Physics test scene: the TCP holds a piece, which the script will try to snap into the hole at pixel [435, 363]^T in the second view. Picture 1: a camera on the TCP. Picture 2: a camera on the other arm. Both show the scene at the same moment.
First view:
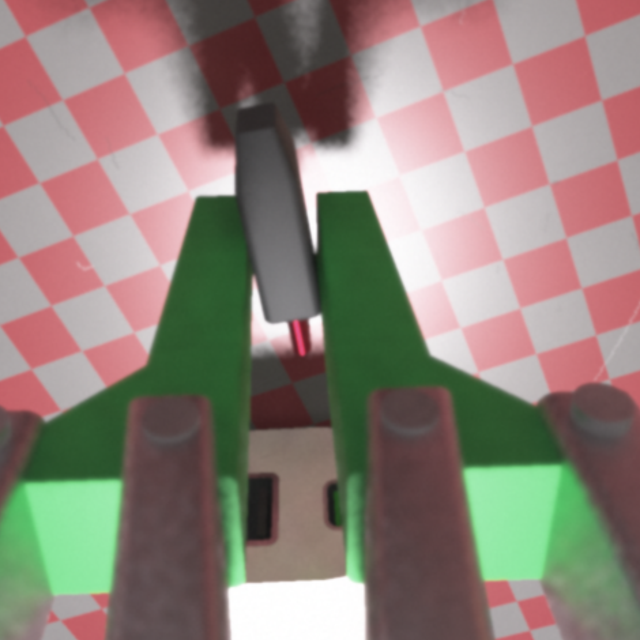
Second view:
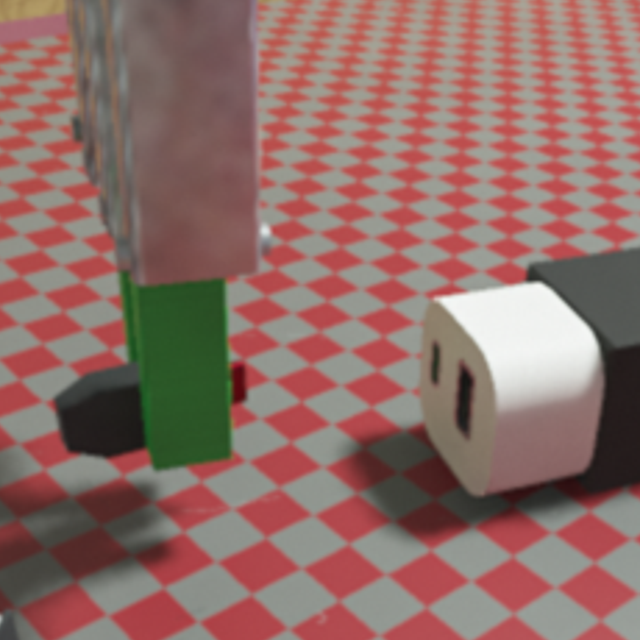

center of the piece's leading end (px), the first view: (301, 336)
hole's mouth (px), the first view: (337, 504)
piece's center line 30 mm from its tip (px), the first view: (257, 127)
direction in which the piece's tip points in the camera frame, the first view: [0.18, 0.88, 0.44]
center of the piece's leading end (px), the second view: (244, 380)
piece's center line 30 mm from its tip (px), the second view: (68, 423)
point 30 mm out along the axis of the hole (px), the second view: (282, 391)
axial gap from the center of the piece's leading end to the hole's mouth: 37.7 mm
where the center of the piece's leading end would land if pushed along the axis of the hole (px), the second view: (444, 346)
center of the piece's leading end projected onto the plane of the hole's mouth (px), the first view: (319, 534)

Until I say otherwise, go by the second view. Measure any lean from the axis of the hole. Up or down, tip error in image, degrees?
Up 4°

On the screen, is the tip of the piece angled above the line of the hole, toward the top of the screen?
Yes

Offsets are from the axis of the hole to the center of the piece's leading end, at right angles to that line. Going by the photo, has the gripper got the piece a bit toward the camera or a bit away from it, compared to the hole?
A bit toward the camera, 5.7 mm.

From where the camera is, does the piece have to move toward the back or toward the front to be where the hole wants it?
back

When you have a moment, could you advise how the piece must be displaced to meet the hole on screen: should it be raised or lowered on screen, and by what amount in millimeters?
Lowered, 3.0 mm

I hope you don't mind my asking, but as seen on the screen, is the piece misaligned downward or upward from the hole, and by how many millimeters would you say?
Upward, 3.0 mm

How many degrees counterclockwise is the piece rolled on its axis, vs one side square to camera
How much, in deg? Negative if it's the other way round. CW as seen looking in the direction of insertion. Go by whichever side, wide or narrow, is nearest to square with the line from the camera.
-33

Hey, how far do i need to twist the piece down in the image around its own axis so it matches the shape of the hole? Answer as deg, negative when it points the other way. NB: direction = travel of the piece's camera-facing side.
2

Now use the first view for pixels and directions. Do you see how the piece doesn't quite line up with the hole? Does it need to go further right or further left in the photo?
It needs to go further right.

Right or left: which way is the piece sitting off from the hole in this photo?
left

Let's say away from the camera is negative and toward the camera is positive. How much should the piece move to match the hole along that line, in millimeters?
-5.6 mm
